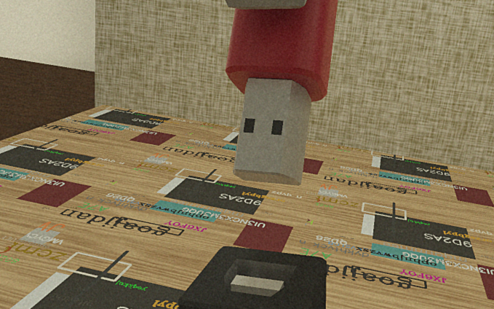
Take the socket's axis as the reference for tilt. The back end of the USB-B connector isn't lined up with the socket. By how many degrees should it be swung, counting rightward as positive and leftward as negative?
-9°

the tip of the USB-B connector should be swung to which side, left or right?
right

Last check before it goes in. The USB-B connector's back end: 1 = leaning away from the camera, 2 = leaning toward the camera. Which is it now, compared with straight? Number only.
1

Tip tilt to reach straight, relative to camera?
28° away from the camera.

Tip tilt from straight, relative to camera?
28° toward the camera.

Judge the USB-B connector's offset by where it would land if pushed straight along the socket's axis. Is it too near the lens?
No

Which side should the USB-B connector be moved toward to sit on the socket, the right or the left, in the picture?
left

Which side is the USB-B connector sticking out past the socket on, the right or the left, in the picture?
right
